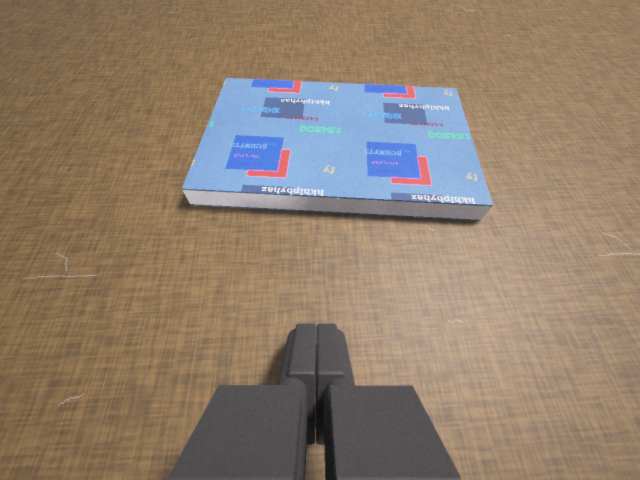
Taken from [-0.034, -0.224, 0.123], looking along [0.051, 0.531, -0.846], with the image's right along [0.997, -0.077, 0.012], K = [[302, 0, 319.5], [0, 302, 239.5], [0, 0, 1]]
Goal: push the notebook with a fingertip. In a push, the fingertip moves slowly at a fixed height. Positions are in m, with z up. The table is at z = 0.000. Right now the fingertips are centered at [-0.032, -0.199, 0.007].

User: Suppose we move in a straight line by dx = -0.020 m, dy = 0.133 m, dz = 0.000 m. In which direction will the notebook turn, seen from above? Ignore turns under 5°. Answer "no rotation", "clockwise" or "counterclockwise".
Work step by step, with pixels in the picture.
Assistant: The push goes from [316, 350] to [266, 122].
In the picture, it goes mostly up.
The center of mass is at [337, 140].
The push's line passes left of the center of mass.
Pushing up, left of the center of mass, turns it clockwise.
Answer: clockwise

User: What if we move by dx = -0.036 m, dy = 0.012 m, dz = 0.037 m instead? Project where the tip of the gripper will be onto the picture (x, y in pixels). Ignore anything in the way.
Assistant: [184, 286]
